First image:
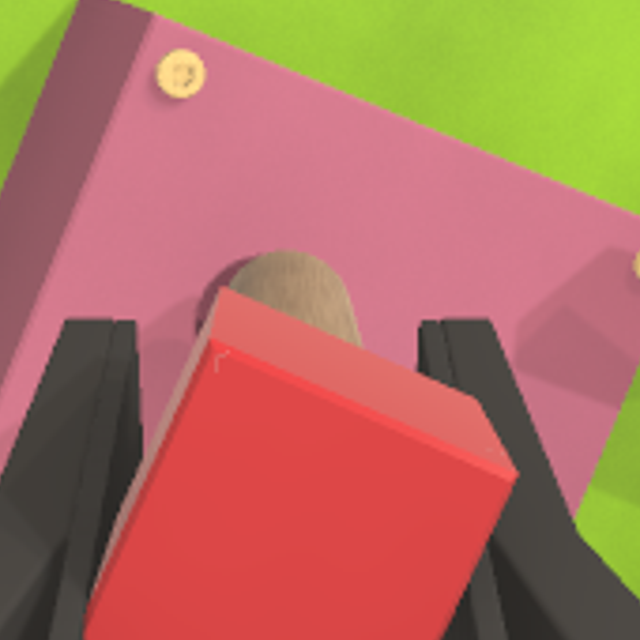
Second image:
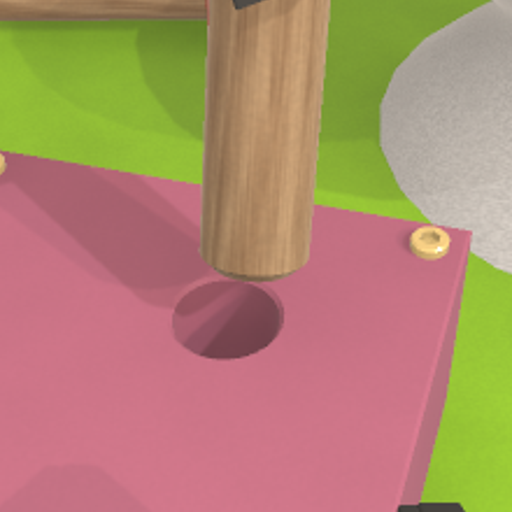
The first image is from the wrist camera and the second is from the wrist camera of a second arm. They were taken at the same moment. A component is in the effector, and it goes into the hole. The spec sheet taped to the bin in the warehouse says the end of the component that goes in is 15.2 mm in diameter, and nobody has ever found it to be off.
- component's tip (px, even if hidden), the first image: (286, 311)
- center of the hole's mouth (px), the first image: (257, 320)
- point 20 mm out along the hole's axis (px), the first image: (316, 375)
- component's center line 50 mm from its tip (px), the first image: (290, 441)
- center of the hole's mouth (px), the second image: (225, 315)
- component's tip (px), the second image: (253, 264)
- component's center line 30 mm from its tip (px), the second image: (266, 49)
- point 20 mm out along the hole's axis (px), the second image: (219, 212)
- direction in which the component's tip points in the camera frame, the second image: [-0.01, 0.89, 0.45]
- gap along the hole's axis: 9.9 mm
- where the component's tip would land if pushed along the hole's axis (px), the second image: (255, 313)
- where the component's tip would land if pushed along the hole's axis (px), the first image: (258, 287)
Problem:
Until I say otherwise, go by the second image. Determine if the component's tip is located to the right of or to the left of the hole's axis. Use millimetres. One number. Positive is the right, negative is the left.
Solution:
+4.3
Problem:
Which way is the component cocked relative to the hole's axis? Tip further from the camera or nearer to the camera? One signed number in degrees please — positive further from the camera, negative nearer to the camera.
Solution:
-21
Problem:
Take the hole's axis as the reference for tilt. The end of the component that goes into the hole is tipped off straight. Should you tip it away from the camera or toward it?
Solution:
away
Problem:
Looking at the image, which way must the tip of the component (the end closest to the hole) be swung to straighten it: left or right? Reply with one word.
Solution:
right
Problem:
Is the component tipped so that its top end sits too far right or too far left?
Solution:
right
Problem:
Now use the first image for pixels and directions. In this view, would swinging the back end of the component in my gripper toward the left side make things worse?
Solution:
Yes
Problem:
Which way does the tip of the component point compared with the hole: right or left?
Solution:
Right
